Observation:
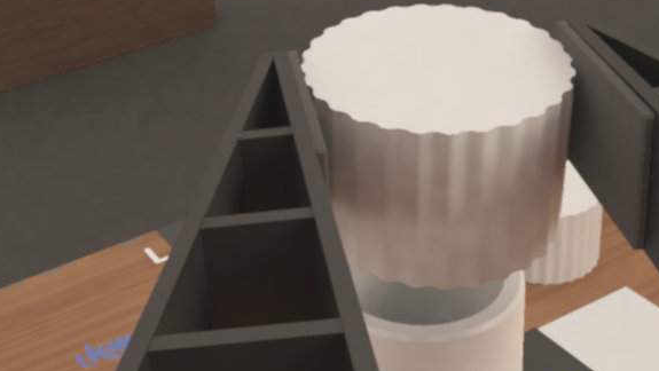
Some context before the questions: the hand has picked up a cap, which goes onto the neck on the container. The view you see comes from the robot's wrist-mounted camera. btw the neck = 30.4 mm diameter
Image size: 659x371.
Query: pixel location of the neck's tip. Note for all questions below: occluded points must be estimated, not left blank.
(416, 270)
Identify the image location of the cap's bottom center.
(429, 207)
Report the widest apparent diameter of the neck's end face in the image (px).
202 px
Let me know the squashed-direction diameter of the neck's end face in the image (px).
119 px
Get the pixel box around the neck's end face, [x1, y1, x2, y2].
[318, 215, 519, 335]
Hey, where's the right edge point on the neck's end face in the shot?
(519, 273)
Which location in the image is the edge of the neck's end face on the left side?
(318, 268)
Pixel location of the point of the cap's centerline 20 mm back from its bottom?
(433, 87)
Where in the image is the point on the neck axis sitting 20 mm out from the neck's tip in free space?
(414, 154)
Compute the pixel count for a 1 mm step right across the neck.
6.9
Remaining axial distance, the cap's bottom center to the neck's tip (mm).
11 mm
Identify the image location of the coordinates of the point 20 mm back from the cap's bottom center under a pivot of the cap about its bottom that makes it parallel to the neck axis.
(428, 83)
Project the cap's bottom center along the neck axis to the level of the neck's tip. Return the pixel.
(430, 270)
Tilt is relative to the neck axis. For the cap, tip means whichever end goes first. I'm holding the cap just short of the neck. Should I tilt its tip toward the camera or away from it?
Toward the camera.
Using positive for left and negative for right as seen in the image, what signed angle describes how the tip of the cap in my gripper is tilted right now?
1.8°
